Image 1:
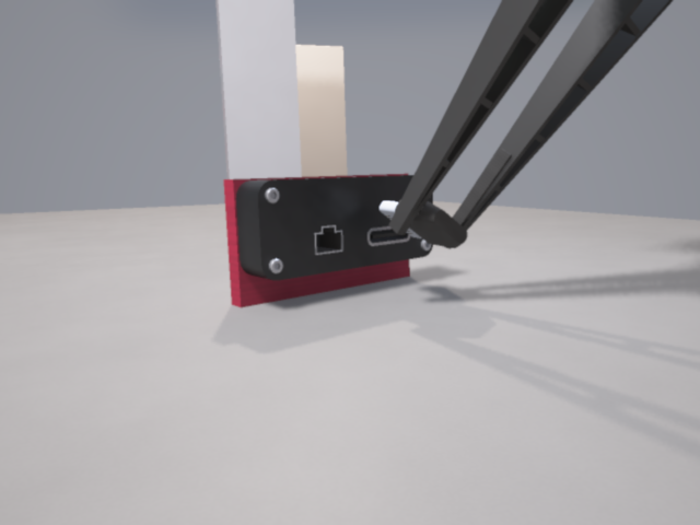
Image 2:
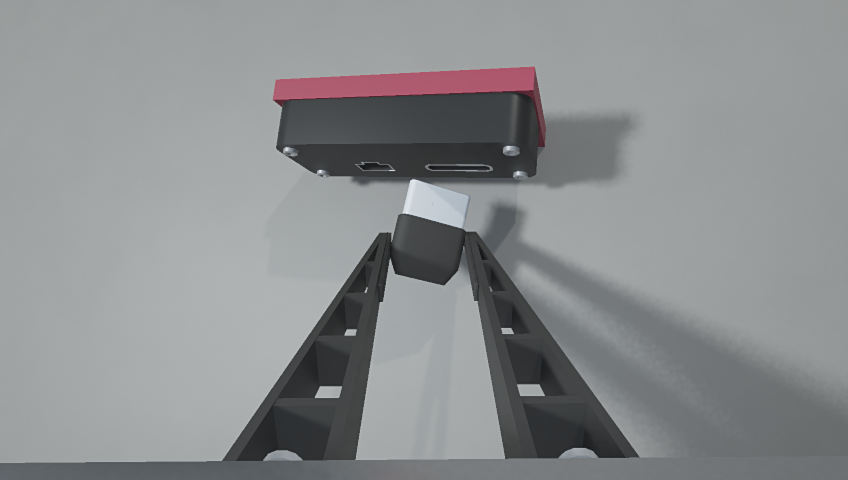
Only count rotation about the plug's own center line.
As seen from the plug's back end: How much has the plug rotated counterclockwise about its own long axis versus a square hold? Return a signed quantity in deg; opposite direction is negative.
-19
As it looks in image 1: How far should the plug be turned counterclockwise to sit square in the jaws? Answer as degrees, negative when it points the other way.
19
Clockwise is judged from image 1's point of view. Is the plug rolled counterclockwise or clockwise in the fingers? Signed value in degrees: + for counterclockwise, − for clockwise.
-19
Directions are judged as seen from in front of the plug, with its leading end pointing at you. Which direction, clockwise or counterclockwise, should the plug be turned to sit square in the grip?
clockwise
